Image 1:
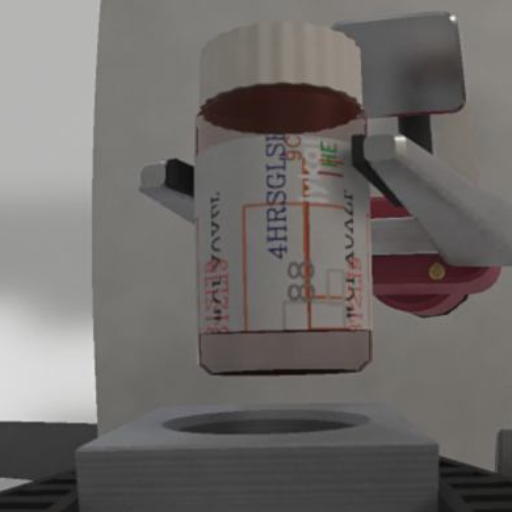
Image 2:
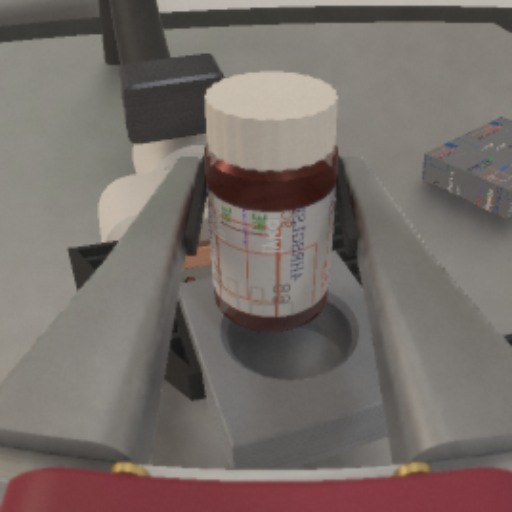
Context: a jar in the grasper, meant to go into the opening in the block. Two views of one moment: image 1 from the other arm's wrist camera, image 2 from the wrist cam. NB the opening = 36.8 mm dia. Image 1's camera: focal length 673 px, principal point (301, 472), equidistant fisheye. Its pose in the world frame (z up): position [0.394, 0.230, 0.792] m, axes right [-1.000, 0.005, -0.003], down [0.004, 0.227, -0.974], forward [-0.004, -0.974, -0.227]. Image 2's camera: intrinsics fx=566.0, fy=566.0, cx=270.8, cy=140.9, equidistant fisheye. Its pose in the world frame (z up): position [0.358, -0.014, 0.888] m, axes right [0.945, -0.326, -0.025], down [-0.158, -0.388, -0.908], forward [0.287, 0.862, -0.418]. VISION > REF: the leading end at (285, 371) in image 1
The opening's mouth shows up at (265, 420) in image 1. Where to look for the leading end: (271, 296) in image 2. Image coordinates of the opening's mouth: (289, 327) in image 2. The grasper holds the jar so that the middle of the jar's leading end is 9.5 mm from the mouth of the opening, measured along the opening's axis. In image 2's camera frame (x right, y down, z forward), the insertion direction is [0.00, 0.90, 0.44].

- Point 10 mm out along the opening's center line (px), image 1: (264, 368)
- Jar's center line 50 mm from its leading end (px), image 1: (280, 112)
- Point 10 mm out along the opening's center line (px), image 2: (290, 303)
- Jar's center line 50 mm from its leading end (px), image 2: (271, 140)
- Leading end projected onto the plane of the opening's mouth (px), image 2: (271, 320)
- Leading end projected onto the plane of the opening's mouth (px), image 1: (286, 422)
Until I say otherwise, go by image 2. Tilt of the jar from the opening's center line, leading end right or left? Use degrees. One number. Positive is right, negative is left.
0
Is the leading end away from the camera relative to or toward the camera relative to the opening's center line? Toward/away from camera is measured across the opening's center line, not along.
Away
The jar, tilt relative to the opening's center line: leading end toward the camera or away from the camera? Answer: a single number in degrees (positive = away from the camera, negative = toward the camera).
0
